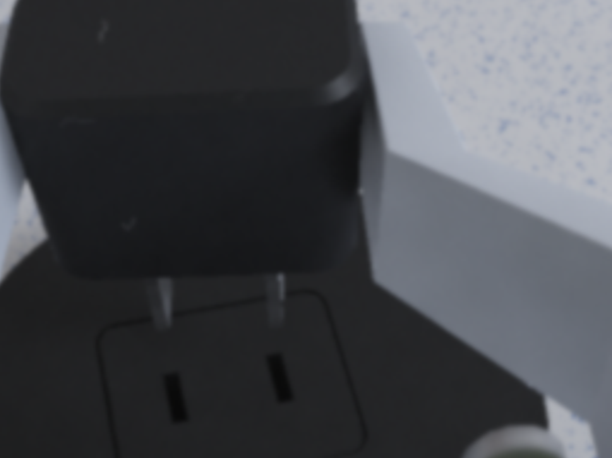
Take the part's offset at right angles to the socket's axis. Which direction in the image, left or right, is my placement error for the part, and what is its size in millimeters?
Left, 1 mm

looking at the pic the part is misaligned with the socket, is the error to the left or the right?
to the left

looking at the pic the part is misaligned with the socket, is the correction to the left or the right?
to the right

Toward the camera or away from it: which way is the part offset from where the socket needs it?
Away

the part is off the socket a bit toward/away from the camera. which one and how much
away, 5 mm

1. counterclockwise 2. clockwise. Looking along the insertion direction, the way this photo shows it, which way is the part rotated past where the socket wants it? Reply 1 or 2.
2

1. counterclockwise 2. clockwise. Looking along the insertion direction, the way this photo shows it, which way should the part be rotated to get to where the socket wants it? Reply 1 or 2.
1

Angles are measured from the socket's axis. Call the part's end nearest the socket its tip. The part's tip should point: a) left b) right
a

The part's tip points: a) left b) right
b

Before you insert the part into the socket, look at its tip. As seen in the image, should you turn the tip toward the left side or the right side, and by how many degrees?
The left side, 4 degrees
